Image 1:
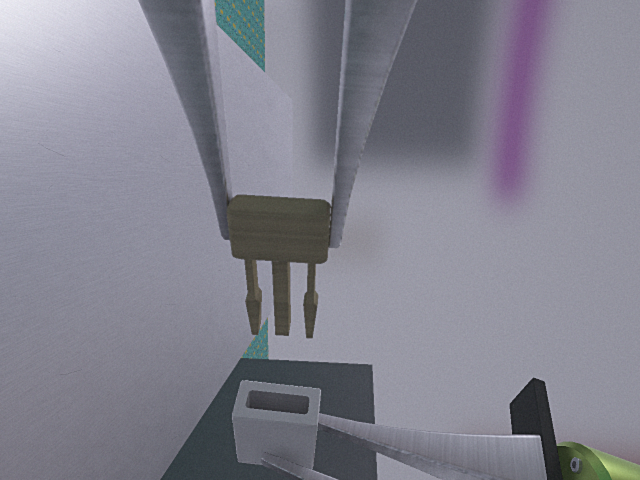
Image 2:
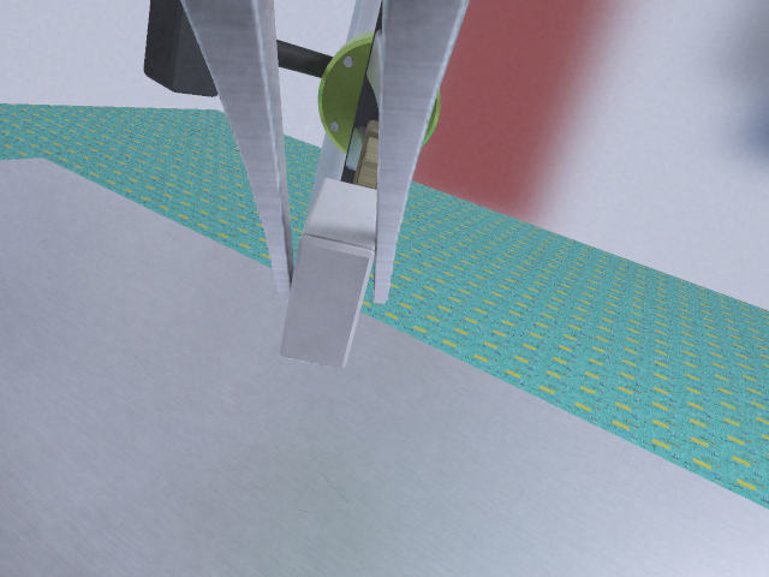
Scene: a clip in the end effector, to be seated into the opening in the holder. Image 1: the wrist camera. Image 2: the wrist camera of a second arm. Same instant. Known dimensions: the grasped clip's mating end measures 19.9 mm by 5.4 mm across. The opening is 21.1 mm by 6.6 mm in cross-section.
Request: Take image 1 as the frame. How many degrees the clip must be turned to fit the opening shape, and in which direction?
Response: 2° clockwise
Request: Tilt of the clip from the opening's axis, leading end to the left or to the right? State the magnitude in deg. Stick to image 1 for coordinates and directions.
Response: Right, 2°
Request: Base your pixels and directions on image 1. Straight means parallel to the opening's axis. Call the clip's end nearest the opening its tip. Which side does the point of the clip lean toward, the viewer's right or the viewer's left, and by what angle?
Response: The viewer's right, 2°
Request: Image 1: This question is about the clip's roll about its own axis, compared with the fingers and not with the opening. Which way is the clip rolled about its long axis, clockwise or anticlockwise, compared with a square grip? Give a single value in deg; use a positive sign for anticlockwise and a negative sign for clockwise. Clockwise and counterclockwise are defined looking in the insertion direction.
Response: 1
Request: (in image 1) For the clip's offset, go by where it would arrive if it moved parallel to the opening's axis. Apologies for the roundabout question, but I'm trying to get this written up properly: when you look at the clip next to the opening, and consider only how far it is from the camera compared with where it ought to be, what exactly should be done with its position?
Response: Move it closer to the camera
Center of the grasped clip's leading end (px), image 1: (283, 329)
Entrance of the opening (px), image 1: (277, 402)
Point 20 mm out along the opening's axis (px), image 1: (277, 366)
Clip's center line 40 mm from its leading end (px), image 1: (279, 219)
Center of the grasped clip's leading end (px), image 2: (365, 190)
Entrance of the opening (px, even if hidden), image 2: (340, 236)
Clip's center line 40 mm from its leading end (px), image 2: (371, 155)
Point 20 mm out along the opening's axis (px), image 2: (348, 205)
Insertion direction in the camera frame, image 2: [-0.01, 0.51, -0.86]
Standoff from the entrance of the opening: 32.8 mm
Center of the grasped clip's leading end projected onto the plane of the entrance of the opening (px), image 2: (357, 236)
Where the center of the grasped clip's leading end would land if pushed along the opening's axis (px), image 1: (282, 391)
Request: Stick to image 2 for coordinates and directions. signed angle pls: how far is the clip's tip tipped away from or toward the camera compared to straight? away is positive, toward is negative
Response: -2°
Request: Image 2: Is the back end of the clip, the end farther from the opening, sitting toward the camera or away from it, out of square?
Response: Away from it
